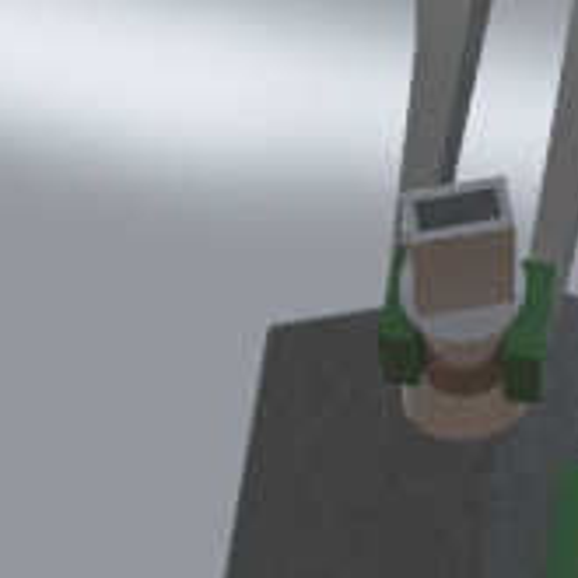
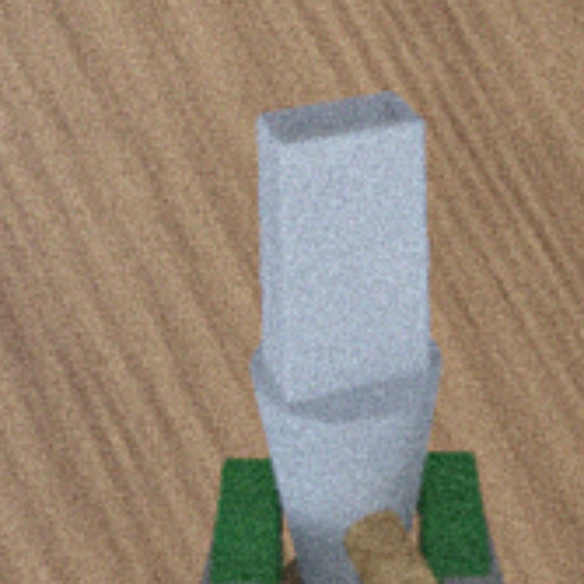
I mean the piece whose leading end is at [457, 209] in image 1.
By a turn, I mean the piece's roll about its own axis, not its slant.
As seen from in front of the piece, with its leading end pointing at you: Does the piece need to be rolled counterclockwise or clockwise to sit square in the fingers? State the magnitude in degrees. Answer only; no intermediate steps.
19 deg clockwise
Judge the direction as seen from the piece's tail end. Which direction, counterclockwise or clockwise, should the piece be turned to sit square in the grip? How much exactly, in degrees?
19 deg counterclockwise
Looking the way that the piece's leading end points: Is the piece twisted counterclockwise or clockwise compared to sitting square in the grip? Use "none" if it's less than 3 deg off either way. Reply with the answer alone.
Clockwise
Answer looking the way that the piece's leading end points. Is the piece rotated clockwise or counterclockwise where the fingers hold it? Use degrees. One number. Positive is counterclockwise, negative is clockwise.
-19
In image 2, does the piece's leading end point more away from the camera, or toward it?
Toward
